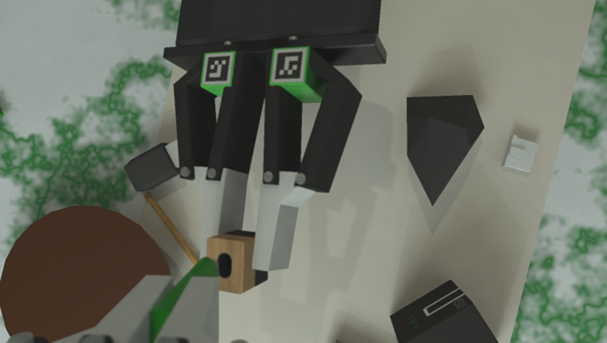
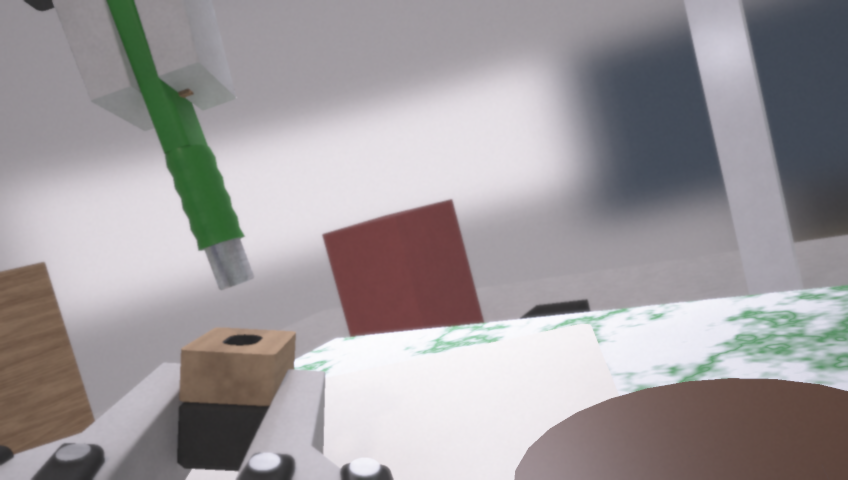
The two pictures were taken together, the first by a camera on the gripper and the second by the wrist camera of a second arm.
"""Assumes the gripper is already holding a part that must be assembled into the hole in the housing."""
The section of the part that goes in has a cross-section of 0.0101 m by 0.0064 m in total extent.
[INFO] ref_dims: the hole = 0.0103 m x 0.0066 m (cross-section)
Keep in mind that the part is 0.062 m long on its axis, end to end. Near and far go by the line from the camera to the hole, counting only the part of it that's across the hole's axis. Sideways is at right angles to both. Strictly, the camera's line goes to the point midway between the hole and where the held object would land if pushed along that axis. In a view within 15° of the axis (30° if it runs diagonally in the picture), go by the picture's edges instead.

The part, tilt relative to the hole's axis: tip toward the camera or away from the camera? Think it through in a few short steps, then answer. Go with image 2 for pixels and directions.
If it were straight, the part would be seen about 82° from end-on
It's seen about 89° from end-on
Its rear end leans 89 - 82 = 7° away from the camera, so its tip points toward the camera
Final answer: Toward
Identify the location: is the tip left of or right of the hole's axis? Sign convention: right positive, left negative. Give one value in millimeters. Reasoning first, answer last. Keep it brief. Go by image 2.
Tip at (237, 284), hole at (243, 339)
Gap along the axis ≈ 11.8 mm
Pushed straight in, it lands at (235, 340)
Its miss has a component of 7.6 px left
Scale that way ≈ 4.97 px/mm
Offset = 7.6 / 4.97 = 1.5 mm
Final answer: -1.5
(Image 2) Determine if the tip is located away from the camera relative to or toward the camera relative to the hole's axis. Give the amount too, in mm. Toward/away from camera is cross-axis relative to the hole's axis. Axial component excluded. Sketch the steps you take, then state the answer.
Image 2: tip at (237, 284), hole at (243, 339)
Image 1: tip at (210, 270), hole at (224, 265)
Let g be the gap along the axis, d the offset away from image 2's camera, and s the offset to the right in image 2
s ≈ -1.5 mm
In image 2 it looks 11.4 mm out along the axis: 0.97 g + 0.22 d = 11.4
In image 1 it looks -0.1 mm across the axis (down is positive): 0.98 d - 0.18 s = -0.1
Solving: g = 11.8 mm, d = -0.4 mm
Final answer: Toward, 0.4 mm
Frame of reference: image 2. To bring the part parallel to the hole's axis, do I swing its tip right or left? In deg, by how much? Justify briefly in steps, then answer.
Tip at (237, 284)
50 mm back along its center line: (151, 54)
If it were straight, that would be at (247, 40)
The difference has a component of 98.3 px left
At about 5.25 px/mm, that's 98.3 / 5.25 = 18.7 mm
Its rear end leans asin(18.7 / 50) = 22° that way, so its tip points right
Final answer: Left, 22°
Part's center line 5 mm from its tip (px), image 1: (208, 273)
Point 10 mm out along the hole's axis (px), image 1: (210, 270)
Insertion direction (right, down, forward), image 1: [0.39, -0.02, 0.92]
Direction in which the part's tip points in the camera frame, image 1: [0.00, -0.05, 1.00]
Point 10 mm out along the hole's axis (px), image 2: (245, 292)
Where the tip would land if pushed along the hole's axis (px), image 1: (227, 264)
